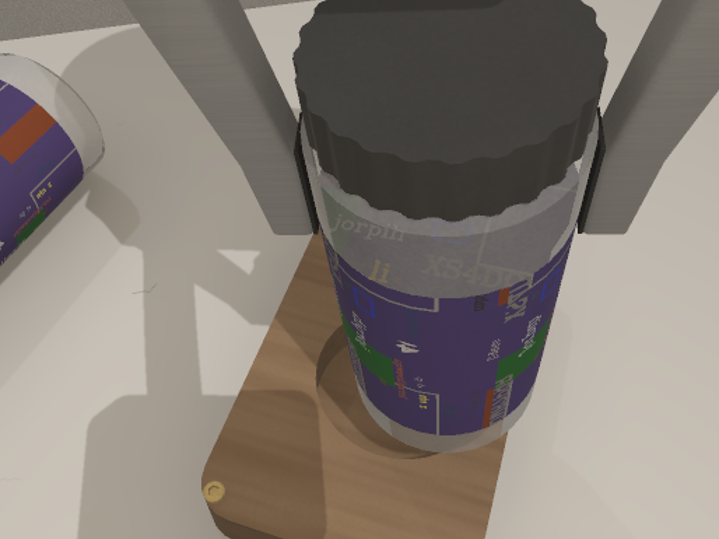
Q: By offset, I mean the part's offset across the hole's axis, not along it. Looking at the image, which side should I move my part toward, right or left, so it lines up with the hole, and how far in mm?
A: Left, 11.1 mm
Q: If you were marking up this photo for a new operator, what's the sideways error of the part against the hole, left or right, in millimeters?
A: Right, 11.1 mm
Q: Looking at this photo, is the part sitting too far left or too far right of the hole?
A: It's sitting too far right.
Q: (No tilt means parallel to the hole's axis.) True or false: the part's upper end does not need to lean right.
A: false
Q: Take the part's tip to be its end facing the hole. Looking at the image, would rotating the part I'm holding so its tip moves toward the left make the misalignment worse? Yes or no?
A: No
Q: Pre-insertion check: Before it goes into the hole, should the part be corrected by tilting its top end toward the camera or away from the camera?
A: Its top end should be tilted 4° away from the camera.
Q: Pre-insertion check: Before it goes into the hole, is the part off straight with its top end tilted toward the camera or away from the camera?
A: Its top end is tilted 4° toward the camera.
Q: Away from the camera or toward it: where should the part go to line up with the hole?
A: Away from it
